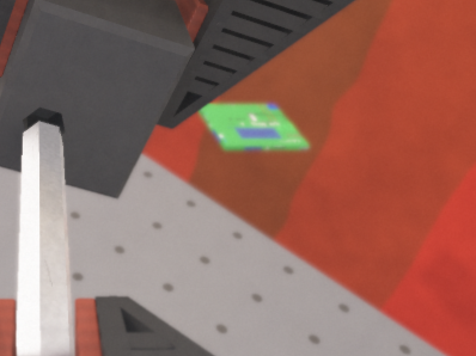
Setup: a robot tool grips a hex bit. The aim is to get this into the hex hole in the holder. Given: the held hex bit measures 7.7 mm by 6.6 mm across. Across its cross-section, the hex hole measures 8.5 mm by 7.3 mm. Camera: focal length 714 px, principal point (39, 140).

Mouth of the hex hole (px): (44, 126)
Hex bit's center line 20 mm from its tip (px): (43, 206)
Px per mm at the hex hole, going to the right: 5.4
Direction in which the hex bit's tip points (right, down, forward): [0.00, -0.55, 0.83]
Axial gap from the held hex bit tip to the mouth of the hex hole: 3.6 mm
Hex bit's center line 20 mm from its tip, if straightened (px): (43, 206)
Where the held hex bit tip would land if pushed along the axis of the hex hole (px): (43, 126)
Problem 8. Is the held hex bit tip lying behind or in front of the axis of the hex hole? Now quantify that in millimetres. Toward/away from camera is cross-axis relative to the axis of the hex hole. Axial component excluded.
0.1 mm behind
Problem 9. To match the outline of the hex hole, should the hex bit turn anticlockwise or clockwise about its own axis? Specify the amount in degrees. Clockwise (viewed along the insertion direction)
0°
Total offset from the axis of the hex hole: 0.2 mm
